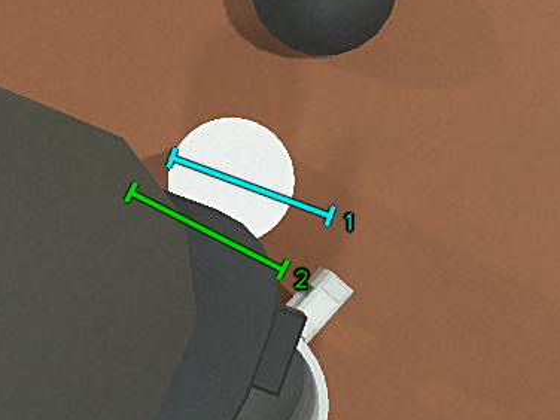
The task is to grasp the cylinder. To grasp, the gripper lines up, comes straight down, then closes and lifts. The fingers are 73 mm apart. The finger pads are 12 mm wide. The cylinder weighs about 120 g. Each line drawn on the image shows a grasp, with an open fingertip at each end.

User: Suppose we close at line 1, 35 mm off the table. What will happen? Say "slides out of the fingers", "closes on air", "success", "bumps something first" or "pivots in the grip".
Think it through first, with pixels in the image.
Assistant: Open fingertips: [172, 157] and [329, 216]
Way in: clear.
The fingers overlap it by 27 mm from their tips.
Width at the pads: 51 mm
Once gripped, the pads press on it head-on.
Weight: about 120 g
Center of mass: [231, 183], 2 mm horizontally from the middle of where it's gripped
The pads can hold that.
Answer: success
